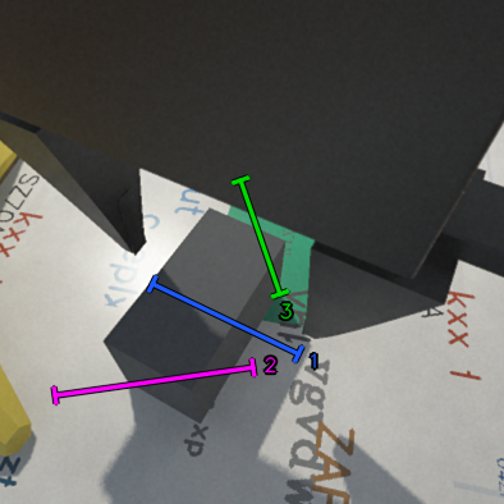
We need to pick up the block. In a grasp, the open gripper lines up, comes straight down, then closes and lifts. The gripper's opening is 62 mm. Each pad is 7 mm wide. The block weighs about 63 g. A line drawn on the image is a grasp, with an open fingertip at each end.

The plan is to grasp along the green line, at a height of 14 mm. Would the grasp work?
No.
